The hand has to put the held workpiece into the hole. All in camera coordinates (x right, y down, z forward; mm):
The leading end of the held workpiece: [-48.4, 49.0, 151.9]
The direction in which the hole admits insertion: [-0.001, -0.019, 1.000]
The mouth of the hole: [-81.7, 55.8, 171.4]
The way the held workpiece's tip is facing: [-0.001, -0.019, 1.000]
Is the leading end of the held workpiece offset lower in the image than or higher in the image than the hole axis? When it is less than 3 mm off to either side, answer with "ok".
higher
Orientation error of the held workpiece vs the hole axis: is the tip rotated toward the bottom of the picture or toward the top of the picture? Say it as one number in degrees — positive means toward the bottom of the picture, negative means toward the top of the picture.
0
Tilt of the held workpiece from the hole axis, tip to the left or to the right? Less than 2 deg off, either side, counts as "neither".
neither
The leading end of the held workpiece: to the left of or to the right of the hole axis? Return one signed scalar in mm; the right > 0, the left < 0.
33.3
